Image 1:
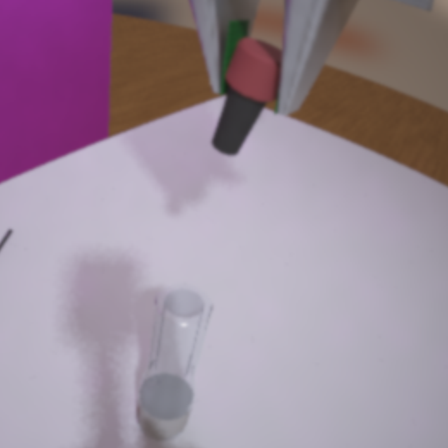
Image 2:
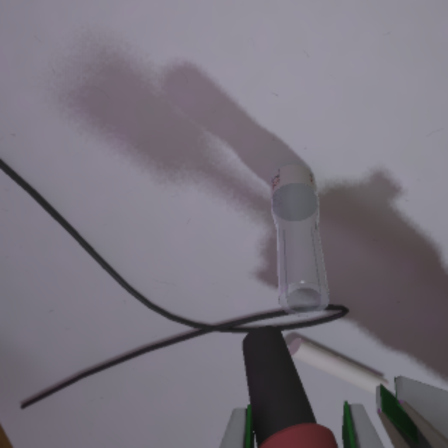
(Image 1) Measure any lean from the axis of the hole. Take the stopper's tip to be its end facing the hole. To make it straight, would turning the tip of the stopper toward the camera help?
Yes
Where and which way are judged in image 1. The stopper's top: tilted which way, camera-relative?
Toward the camera.
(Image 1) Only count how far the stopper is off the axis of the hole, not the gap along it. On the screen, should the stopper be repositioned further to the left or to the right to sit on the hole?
It should be repositioned further to the left.
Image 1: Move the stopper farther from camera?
No
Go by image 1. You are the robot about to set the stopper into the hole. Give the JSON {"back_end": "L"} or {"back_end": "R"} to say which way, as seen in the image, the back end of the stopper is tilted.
{"back_end": "R"}
